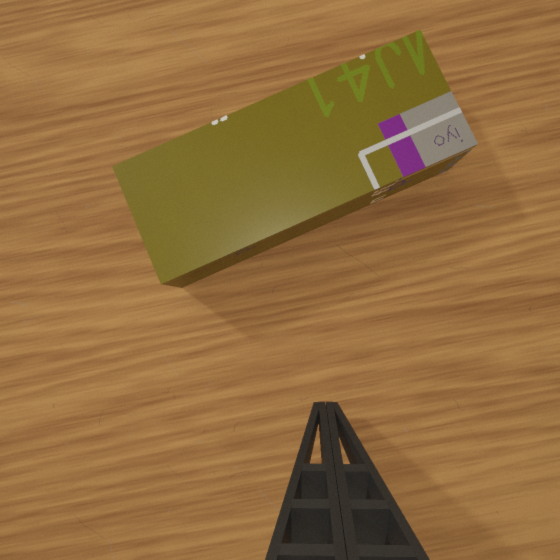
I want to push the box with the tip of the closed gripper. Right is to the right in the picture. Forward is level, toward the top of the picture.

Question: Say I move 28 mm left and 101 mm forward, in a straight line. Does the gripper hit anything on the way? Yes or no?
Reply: Yes

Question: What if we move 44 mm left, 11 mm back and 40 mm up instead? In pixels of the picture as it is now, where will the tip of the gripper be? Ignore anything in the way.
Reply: (145, 503)
